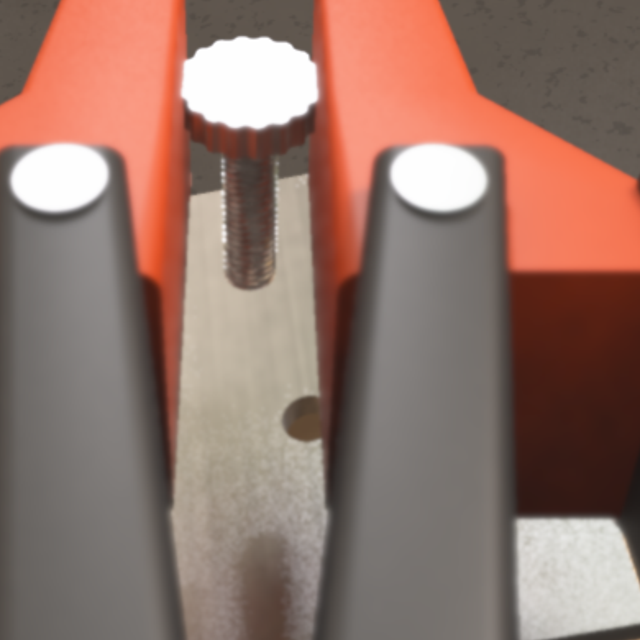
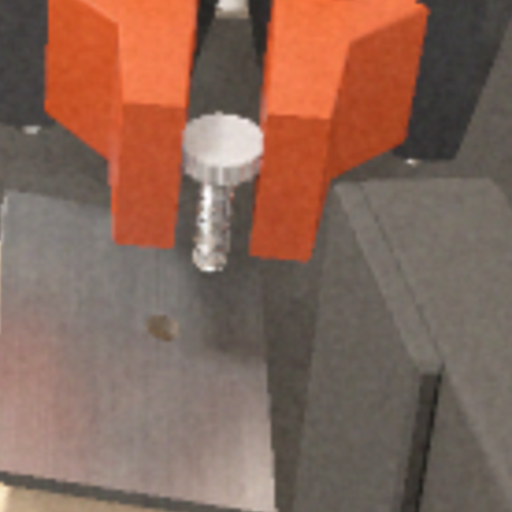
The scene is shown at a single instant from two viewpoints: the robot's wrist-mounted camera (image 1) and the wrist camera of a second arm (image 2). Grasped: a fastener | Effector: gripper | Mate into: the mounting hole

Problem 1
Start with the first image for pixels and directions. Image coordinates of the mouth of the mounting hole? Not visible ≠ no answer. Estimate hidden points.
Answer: [309, 418]

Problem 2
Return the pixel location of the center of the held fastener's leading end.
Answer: [249, 272]

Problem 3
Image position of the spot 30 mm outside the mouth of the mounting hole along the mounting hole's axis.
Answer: [243, 143]

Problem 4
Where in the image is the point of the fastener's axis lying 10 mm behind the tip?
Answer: [249, 174]

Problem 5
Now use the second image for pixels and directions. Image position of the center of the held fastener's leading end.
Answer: [209, 260]

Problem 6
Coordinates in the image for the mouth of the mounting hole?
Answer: [163, 327]

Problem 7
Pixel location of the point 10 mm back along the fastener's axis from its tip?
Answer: [216, 196]

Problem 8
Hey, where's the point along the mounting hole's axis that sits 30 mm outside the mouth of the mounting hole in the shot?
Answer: [225, 145]

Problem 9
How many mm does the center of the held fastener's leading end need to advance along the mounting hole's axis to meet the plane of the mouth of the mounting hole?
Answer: 14.7 mm

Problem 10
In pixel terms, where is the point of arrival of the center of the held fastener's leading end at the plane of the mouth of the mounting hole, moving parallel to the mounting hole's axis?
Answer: [179, 346]

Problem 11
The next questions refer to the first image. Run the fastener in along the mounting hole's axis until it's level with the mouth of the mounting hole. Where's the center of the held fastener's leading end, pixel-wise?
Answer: [280, 394]

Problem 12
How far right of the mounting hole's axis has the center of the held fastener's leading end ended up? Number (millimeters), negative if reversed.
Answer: -1.8

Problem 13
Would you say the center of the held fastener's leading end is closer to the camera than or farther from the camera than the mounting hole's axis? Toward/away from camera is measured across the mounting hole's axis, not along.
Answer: farther

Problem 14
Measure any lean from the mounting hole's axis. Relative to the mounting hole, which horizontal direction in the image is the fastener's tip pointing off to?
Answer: Left
